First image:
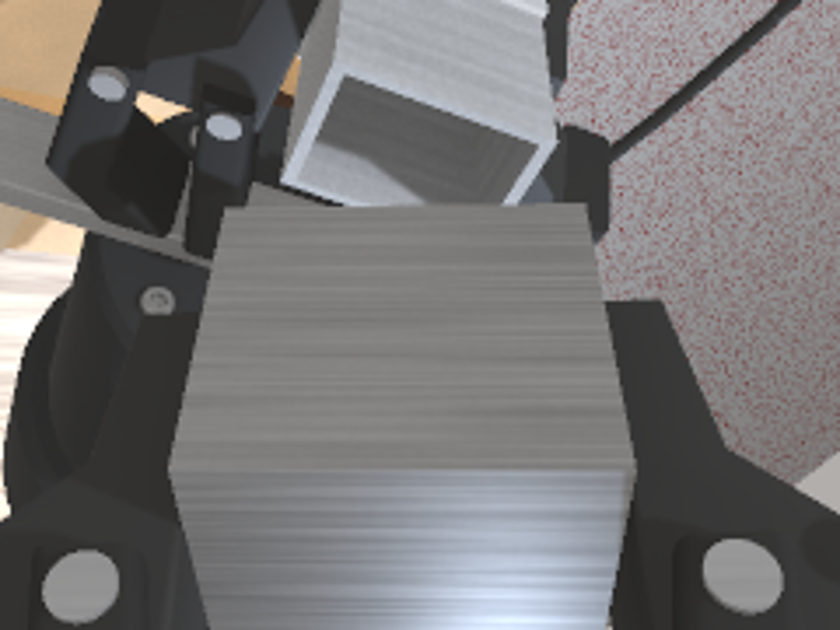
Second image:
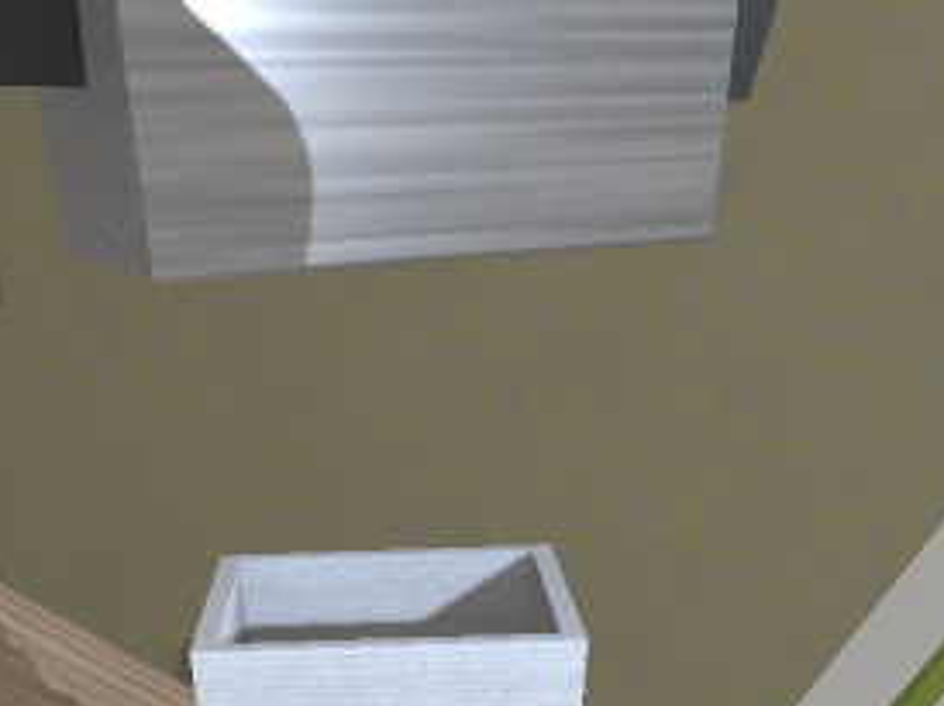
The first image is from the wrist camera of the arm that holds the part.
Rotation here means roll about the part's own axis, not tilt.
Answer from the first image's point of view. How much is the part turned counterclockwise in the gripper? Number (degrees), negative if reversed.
0.0
